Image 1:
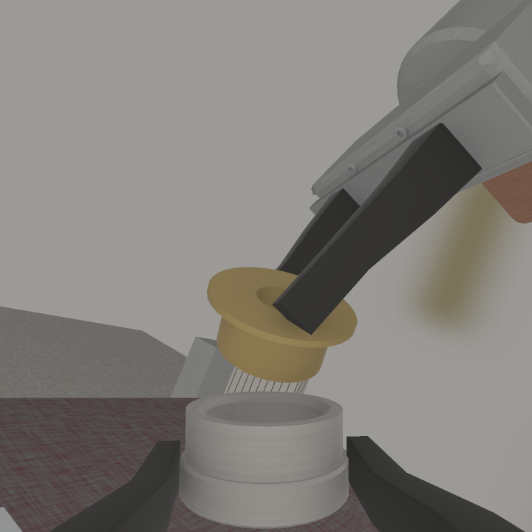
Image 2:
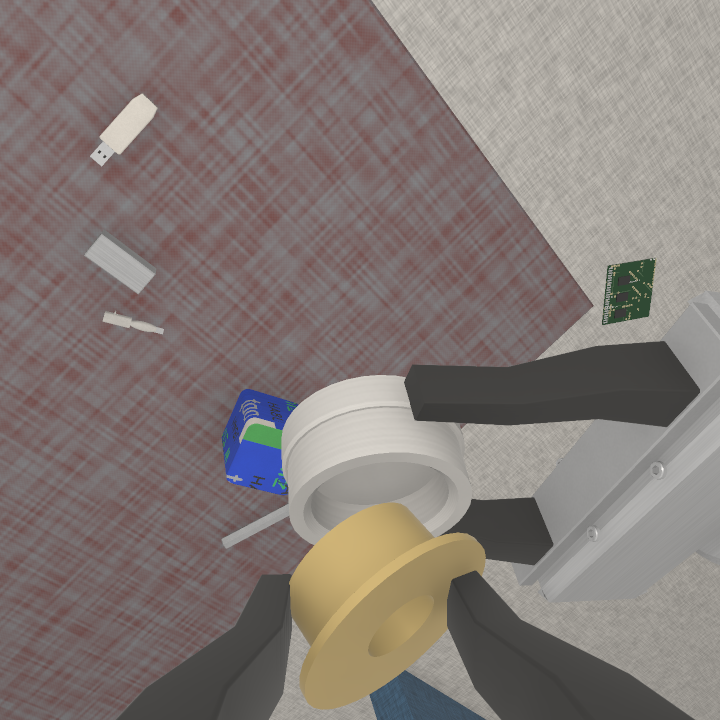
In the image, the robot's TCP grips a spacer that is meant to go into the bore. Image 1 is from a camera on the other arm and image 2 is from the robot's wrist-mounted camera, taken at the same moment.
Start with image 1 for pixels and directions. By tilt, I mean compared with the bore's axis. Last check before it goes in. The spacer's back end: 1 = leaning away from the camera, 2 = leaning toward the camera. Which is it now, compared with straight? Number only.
2

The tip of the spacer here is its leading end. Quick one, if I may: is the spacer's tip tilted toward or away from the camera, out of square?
Away

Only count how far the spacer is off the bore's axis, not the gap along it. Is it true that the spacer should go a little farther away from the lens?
No

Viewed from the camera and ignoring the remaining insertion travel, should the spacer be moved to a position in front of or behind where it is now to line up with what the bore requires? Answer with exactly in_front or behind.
in_front

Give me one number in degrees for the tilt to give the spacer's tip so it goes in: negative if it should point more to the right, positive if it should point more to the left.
-13°

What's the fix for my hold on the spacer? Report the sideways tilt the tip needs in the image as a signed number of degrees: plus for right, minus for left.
13°

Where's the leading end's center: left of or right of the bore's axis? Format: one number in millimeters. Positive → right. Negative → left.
1.5
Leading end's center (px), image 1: [269, 348]
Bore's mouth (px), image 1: [264, 405]
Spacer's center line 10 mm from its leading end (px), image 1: [276, 322]
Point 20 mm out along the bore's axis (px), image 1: [264, 338]
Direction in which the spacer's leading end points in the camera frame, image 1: [-0.23, 0.91, 0.35]
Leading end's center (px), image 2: [352, 562]
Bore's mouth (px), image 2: [381, 508]
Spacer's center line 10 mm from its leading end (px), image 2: [378, 595]
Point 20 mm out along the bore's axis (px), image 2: [393, 584]
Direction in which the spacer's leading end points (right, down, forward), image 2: [-0.57, -0.52, 0.63]
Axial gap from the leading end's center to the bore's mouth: 16.1 mm
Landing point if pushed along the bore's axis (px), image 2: [346, 501]
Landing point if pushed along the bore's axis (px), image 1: [269, 399]

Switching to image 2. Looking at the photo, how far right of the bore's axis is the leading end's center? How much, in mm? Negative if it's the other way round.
-8.5

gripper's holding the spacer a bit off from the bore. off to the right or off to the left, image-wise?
to the left
